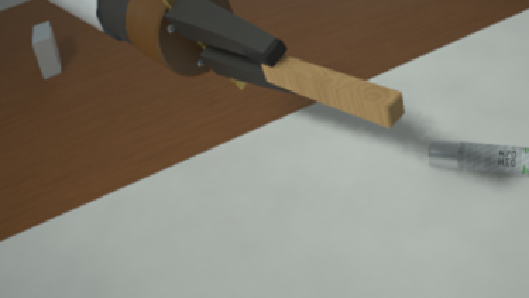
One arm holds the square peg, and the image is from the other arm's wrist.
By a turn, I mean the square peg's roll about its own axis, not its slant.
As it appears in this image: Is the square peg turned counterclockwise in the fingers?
no
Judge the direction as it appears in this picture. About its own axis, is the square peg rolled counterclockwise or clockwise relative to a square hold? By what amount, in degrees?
clockwise, 21°
